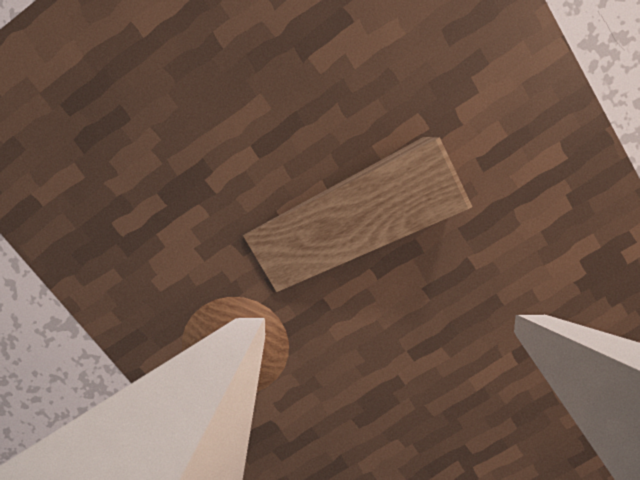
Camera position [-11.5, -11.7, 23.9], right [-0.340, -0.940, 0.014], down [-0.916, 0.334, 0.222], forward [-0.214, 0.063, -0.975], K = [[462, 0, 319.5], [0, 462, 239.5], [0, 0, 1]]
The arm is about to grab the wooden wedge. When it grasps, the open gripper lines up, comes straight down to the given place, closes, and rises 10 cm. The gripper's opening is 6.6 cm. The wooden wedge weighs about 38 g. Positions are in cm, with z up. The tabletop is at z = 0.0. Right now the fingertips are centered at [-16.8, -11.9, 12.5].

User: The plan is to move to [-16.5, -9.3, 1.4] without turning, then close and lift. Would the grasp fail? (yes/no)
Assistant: yes
